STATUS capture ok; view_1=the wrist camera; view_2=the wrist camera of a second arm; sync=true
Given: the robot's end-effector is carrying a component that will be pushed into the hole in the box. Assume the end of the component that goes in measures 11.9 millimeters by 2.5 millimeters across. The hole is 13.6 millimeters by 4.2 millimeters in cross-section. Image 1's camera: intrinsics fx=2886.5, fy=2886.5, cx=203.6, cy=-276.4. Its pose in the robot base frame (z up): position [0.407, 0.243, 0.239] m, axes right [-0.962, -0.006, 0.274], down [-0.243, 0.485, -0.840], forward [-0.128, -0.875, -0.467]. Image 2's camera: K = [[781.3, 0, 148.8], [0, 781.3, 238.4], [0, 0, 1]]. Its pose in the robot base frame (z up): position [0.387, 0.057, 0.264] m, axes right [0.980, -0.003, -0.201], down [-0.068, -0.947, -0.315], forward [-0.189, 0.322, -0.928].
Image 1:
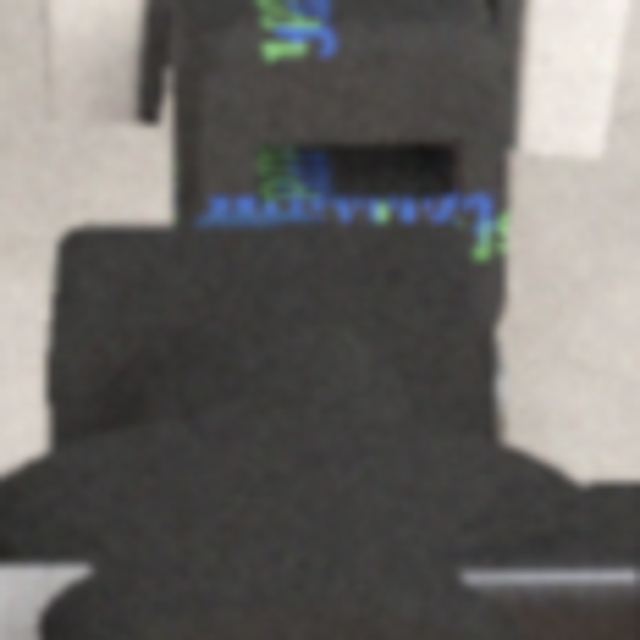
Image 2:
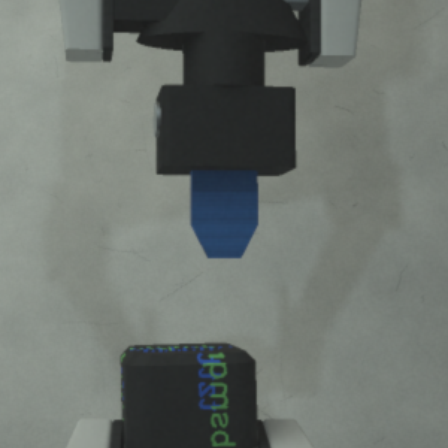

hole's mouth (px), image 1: [356, 176]
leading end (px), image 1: [256, 222]
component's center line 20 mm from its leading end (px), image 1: [266, 360]
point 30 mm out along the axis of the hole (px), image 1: [399, 371]
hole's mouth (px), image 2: [181, 349]
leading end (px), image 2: [224, 258]
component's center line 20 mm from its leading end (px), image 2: [223, 148]
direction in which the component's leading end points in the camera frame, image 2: [0.00, 1.00, -0.04]
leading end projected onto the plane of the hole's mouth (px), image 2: [226, 350]
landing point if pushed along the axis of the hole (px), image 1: [243, 126]

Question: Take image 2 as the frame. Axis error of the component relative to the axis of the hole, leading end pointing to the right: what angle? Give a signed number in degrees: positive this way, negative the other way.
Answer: -1

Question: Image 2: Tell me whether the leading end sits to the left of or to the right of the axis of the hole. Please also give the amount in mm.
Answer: 8.2 mm right

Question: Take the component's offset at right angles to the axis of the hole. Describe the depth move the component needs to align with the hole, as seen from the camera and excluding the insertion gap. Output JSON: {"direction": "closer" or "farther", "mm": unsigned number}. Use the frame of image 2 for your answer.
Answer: {"direction": "farther", "mm": 2.6}

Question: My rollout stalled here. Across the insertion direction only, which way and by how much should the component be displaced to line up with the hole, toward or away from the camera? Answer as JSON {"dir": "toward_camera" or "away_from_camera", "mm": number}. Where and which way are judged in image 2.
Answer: {"dir": "away_from_camera", "mm": 2.6}

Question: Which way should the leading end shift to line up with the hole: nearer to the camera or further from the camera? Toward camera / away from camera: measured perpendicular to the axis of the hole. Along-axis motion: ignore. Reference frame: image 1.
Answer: further
